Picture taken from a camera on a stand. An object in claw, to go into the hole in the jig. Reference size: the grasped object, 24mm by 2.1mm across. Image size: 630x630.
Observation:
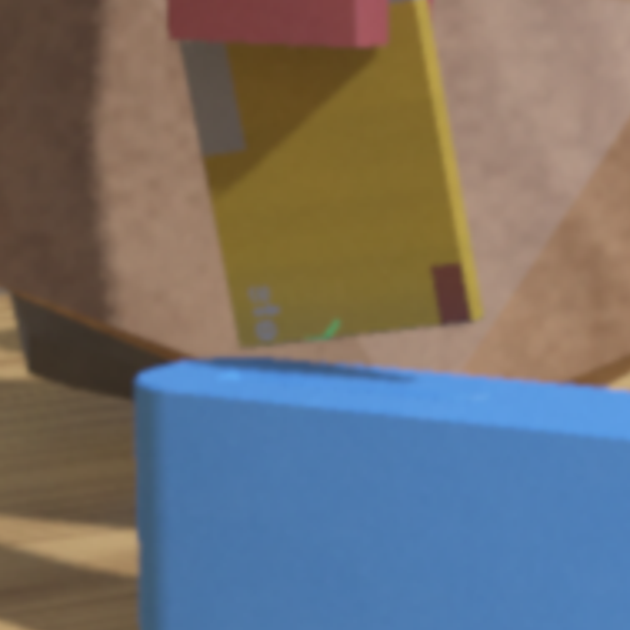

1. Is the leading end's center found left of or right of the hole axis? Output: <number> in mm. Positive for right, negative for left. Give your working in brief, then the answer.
Leading end at (359, 334), hole at (350, 386)
Gap along the axis ≈ 4.2 mm
Pushed straight in, it lands at (359, 381)
Its miss has a component of 9.3 px right
Scale that way ≈ 11.43 px/mm
Offset = 9.3 / 11.43 = 0.8 mm
So: 0.8

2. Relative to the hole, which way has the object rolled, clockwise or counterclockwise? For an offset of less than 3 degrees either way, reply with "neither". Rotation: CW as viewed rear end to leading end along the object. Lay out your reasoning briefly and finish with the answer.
Across its leading end, its midline runs from (245, 347) to (478, 320)
Matched to the hole, that would run from (245, 347) to (478, 320)
So it's rolled about 0°
So: neither

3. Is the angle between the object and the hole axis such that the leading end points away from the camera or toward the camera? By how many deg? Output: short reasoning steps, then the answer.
If it were straight, the object would be seen about 81° from end-on
It's seen about 83° from end-on
Its rear end leans 83 - 81 = 2° away from the camera, so its leading end points toward the camera
So: 2 degrees toward

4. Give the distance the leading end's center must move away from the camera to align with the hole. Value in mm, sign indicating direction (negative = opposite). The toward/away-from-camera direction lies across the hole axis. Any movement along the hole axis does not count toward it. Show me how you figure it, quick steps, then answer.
Leading end at (359, 334), hole at (350, 386)
Gap along the axis ≈ 4.2 mm
Pushed straight in, it lands at (359, 381)
Its miss has a component of 4.8 px away from the camera
Scale that way ≈ 1.98 px/mm
Offset = 4.8 / 1.98 = 2.4 mm
So: -2.4

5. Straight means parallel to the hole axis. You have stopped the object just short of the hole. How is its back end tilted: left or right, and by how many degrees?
Left, 11°

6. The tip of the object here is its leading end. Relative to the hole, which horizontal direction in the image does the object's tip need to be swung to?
Left

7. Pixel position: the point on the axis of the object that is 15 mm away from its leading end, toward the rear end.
(327, 164)

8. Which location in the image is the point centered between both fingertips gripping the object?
(299, 39)

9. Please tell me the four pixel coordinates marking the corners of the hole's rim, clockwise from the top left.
(224, 376), (239, 372), (481, 396), (467, 401)

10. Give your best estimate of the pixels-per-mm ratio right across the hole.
11.5

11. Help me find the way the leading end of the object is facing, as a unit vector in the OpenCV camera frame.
[0.19, 0.96, 0.19]
